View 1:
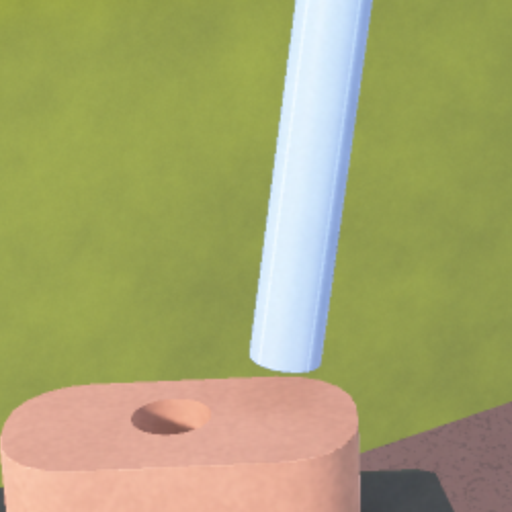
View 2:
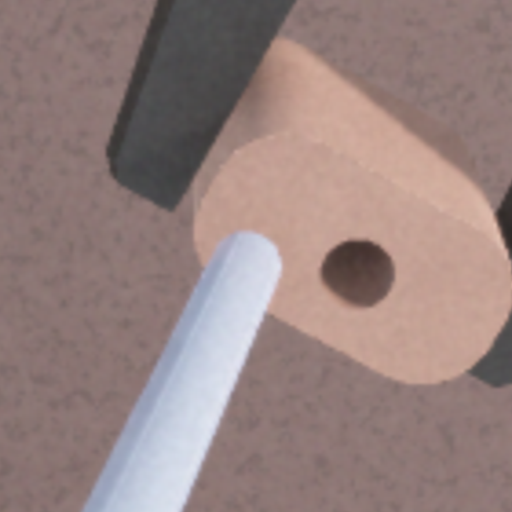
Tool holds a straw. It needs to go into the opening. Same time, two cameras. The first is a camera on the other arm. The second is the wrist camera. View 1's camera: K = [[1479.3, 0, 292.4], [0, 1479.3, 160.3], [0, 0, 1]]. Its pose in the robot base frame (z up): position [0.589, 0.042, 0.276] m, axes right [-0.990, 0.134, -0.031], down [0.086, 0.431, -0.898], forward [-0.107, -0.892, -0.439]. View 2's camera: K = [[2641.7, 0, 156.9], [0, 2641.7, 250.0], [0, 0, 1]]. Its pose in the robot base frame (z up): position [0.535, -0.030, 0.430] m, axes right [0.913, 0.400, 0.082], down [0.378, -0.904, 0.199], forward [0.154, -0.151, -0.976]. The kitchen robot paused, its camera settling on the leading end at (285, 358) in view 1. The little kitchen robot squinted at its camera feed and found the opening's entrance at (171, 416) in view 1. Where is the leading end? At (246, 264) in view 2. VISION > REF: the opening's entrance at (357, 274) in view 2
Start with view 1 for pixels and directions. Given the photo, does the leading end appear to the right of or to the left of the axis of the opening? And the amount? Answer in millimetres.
9.8 mm right
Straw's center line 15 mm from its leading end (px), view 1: (308, 188)
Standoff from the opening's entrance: 3.4 mm
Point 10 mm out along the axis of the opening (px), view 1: (164, 304)
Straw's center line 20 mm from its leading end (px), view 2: (210, 342)
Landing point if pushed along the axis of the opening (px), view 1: (286, 395)
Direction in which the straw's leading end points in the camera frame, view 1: [-0.13, 0.97, 0.22]
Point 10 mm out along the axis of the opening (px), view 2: (365, 315)
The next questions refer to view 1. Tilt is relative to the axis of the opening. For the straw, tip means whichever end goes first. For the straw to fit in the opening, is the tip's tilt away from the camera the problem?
No
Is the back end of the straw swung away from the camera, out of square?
Yes
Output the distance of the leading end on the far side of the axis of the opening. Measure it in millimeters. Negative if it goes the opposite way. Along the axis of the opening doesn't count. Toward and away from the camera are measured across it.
2.7
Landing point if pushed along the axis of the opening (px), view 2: (245, 251)
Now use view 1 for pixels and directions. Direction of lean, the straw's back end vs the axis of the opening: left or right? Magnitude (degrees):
10 degrees right
